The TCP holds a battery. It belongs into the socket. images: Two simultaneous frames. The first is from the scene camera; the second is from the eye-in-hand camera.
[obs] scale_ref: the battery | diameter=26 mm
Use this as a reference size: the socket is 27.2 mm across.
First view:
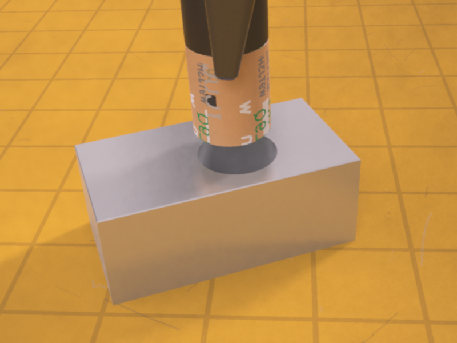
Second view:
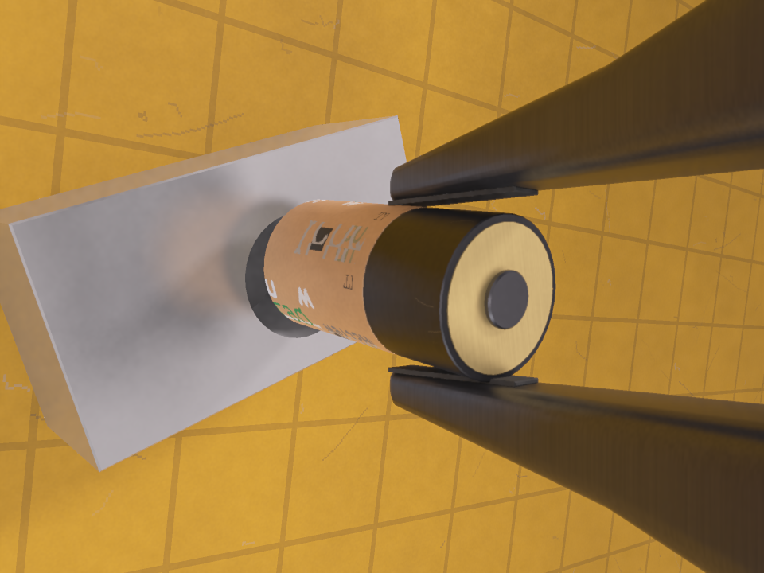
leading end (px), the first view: (232, 126)
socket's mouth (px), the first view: (237, 151)
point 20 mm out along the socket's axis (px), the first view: (234, 99)
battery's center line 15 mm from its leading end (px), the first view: (229, 86)
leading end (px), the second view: (318, 263)
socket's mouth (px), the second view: (301, 275)
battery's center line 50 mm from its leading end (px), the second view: (503, 299)
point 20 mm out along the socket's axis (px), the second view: (358, 284)
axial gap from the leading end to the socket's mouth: 8 mm
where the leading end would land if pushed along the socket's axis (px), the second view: (296, 260)
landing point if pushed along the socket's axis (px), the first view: (233, 146)

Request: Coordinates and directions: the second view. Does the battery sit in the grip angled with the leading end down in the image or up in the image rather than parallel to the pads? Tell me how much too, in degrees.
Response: up, 8 degrees

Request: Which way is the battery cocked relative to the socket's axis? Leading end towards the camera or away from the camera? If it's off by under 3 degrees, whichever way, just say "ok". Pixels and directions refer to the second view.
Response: ok

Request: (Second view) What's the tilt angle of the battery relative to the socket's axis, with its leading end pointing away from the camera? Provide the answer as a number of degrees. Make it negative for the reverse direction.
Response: 0

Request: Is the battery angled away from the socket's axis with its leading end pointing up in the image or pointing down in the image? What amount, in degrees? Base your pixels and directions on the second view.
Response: up, 2 degrees

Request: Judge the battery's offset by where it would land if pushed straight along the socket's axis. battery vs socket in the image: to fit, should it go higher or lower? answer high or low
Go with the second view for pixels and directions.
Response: low

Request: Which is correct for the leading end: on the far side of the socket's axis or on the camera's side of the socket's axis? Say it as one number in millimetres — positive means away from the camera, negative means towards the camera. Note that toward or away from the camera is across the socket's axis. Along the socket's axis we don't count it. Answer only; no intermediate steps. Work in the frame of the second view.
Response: -2

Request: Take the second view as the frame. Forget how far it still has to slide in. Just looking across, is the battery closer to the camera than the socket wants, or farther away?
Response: closer
